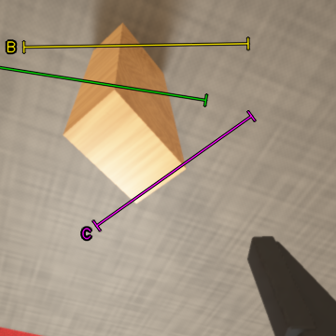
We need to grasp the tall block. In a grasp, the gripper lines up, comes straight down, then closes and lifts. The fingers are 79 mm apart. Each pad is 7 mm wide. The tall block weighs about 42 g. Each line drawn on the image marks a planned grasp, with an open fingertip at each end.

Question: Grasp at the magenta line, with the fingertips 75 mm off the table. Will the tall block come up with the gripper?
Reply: No.
